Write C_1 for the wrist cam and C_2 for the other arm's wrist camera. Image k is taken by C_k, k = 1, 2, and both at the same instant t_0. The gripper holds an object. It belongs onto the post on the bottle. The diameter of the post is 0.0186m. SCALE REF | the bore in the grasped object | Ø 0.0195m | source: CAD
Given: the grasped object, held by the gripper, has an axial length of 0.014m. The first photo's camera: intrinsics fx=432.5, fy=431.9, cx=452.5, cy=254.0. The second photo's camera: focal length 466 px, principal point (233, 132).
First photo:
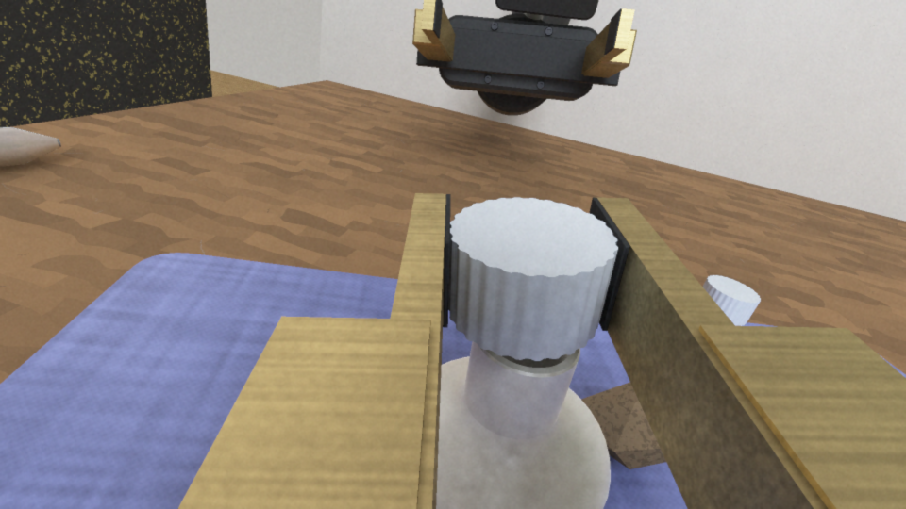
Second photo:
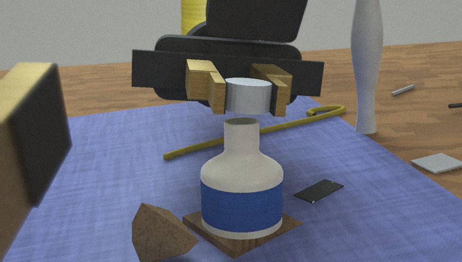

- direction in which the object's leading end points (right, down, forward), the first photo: [-0.02, 0.86, 0.52]
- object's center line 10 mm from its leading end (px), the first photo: (528, 255)
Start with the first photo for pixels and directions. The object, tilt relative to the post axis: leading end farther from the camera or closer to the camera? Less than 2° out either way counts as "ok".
ok
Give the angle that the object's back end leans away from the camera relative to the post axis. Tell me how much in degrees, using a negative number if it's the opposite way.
-1
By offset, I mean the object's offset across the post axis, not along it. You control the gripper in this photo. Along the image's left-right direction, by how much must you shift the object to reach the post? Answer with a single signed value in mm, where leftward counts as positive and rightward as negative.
-2.1 mm
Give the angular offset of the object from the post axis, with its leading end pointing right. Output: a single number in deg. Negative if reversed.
5
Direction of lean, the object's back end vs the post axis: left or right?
left
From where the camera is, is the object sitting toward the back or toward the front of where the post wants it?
front
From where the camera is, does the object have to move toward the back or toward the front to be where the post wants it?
back
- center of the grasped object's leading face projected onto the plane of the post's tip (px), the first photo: (514, 335)
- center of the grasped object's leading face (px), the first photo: (521, 306)
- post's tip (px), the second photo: (241, 121)
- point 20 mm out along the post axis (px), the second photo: (241, 83)
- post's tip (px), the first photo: (527, 335)
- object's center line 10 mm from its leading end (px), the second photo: (247, 90)
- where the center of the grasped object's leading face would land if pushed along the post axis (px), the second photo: (245, 120)
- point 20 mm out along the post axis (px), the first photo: (553, 235)
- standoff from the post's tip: 6.3 mm
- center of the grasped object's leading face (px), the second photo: (245, 109)
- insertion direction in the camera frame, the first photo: [-0.11, 0.85, 0.51]
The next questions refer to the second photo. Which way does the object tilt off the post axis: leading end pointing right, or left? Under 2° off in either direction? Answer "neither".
left
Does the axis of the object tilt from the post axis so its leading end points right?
no
